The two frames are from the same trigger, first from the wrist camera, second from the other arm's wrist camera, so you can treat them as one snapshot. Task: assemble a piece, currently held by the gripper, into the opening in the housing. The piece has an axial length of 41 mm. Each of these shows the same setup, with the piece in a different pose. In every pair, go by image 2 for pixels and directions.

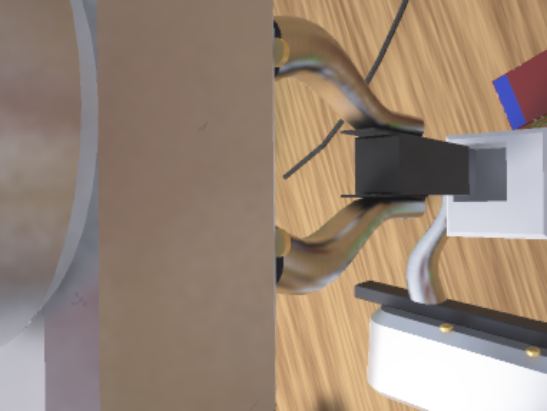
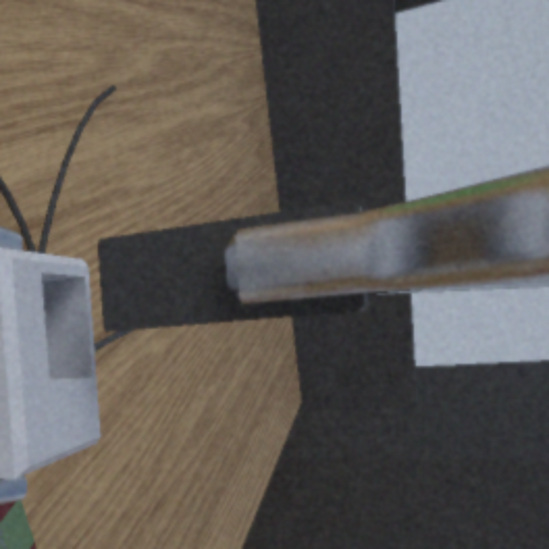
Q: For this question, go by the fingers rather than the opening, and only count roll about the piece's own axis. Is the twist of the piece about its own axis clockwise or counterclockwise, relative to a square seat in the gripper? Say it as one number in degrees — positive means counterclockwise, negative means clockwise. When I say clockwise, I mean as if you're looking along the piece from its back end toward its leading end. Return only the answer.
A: 0

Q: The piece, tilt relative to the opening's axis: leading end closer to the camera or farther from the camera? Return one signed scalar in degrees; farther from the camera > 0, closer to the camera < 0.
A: 0

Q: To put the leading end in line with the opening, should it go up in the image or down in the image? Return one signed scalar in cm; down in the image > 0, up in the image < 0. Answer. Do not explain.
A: 0.67

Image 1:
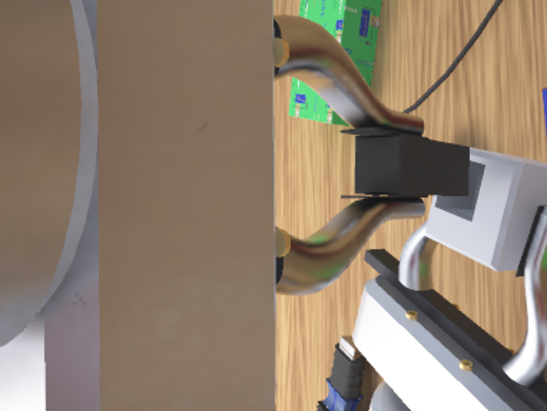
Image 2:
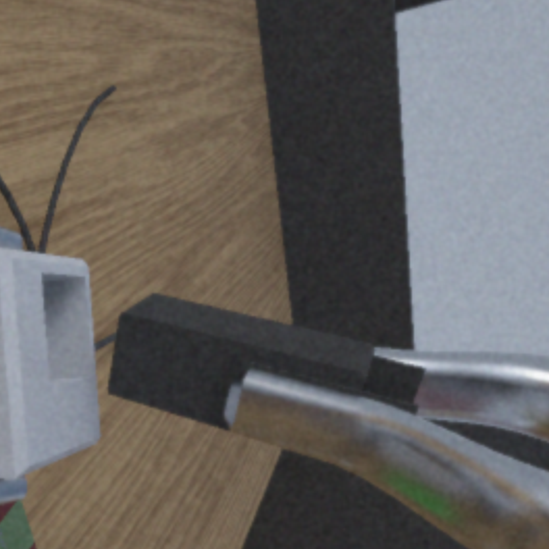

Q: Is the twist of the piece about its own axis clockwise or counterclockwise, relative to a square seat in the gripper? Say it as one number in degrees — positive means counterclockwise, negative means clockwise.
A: -2

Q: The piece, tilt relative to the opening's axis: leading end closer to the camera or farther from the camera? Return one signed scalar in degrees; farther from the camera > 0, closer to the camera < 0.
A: -1

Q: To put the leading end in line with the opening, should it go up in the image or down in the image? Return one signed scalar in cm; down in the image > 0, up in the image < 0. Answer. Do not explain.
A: -0.33

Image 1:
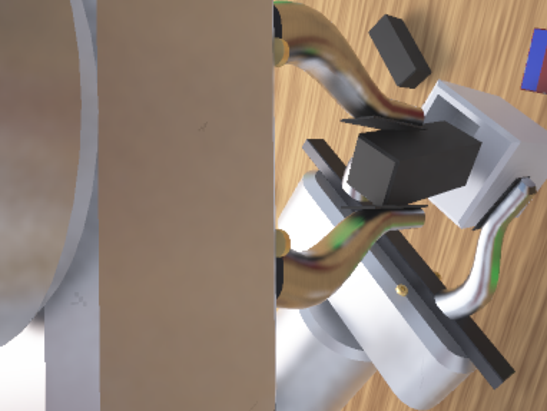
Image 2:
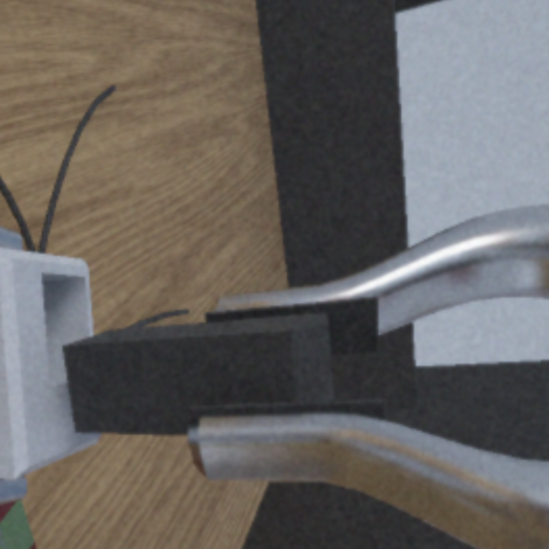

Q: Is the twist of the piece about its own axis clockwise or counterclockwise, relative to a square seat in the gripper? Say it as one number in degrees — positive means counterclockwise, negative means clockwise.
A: -32

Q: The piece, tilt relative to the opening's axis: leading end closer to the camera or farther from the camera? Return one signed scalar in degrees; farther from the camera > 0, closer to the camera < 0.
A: 11

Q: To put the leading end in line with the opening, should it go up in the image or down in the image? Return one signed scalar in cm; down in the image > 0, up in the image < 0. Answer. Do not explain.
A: -0.98

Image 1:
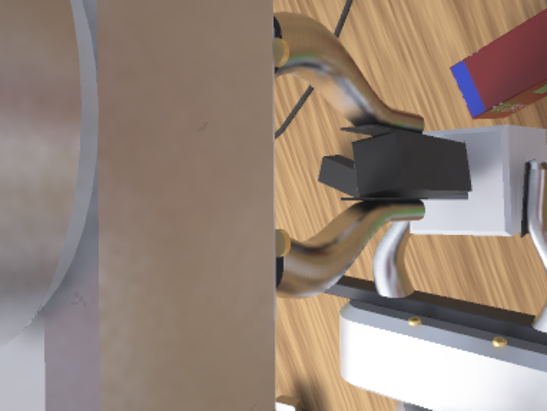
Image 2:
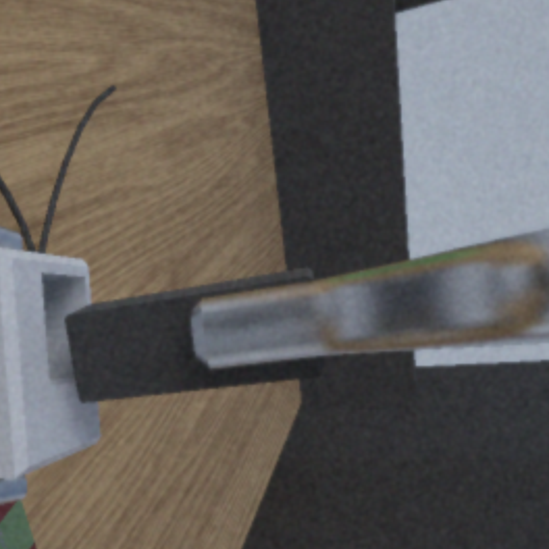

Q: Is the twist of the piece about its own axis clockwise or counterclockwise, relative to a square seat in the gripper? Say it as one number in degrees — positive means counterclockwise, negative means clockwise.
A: 8

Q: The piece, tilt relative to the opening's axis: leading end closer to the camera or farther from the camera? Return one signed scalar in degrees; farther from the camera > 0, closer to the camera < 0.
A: -5

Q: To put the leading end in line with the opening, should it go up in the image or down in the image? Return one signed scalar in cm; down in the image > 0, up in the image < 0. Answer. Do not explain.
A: -0.46
